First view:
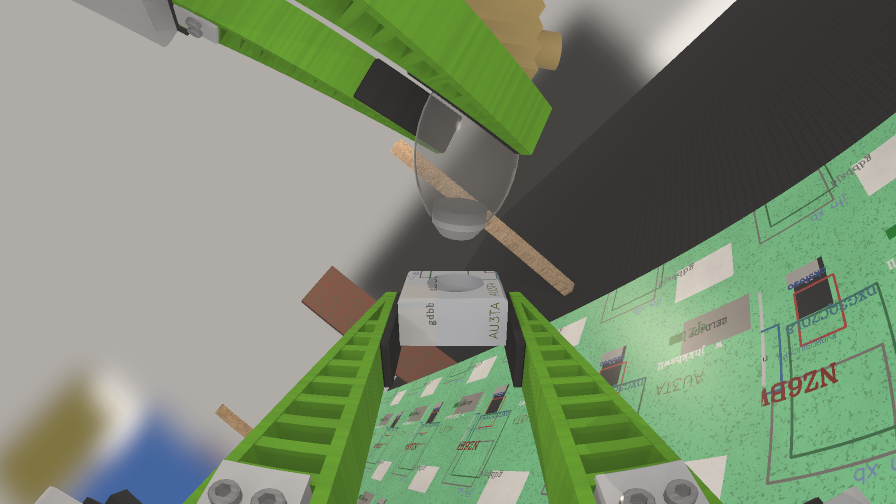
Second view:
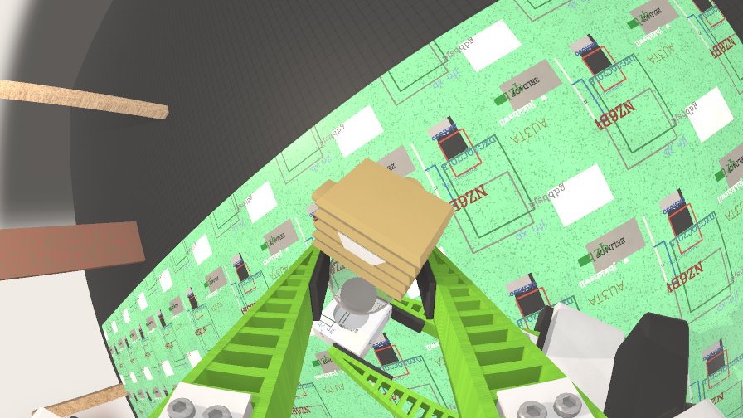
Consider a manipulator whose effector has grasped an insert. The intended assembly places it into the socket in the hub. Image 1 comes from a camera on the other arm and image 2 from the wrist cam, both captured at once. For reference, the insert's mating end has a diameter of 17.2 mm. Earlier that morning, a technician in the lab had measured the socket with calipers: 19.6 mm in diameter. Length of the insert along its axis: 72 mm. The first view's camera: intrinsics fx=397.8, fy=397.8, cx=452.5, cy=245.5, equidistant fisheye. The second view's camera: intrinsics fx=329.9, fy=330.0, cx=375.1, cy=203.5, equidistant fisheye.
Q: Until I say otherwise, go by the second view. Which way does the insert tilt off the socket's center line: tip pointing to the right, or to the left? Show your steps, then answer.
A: Tip at [356, 301]
50 mm back along its center line: [376, 242]
If it were straight, that would be at [350, 240]
The difference has a component of 26.2 px to the right
At about 2.69 px/mm, that's 26.2 / 2.69 = 9.7 mm
Its tail end leans asin(9.7 / 50) = 11° that way, so its tip points to the left
=> left
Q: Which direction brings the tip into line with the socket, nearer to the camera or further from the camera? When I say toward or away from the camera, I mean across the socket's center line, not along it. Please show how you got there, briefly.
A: The second view: tip at [356, 301], socket at [351, 313]
The first view: tip at [457, 233], socket at [455, 282]
Let g be the gap along the axis, d the offset away from the second view's camera, and s the offset to the right in the second view
s ≈ 3.3 mm
In the second view it looks 5.6 mm out along the axis: 0.42 g + 0.91 d - 0.02 s = 5.6
In the first view it looks 15.6 mm out along the axis: 0.95 g + 0.21 d - 0.25 s = 15.6
Solving: g = 17.7 mm, d = -2.0 mm
=> further
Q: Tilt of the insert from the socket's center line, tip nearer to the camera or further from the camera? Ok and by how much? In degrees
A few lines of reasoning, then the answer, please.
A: Tip at [356, 301]
50 mm back along its center line: [376, 242]
If it were straight, that would be at [350, 240]
The difference has a component of 3.3 px nearer to the camera
At about 2.14 px/mm, that's 3.3 / 2.14 = 1.5 mm
Its tail end leans asin(1.5 / 50) = 2° that way, so its tip points further from the camera
=> further, 2 degrees
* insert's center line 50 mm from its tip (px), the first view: [474, 74]
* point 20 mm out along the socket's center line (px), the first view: [455, 224]
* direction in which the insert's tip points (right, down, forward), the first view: [-0.10, 0.91, 0.39]
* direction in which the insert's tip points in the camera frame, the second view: [-0.20, 0.68, 0.71]
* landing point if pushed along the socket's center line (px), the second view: [357, 316]
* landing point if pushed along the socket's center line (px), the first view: [457, 285]
